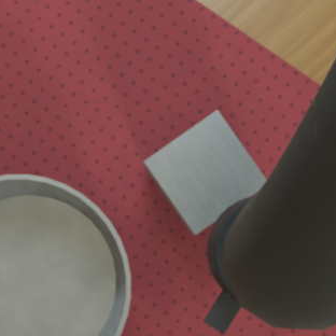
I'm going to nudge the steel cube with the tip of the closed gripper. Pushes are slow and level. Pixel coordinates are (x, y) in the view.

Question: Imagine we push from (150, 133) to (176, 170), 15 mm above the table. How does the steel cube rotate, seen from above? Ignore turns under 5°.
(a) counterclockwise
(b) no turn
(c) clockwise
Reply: a
